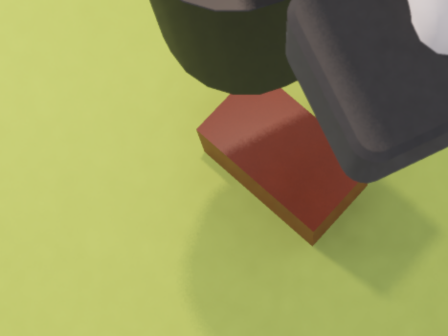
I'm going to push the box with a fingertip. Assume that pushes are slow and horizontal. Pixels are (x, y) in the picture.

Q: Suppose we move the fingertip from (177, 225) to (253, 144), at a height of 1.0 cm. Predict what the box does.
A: It slides, and turns clockwise by about 35° (seen from above).
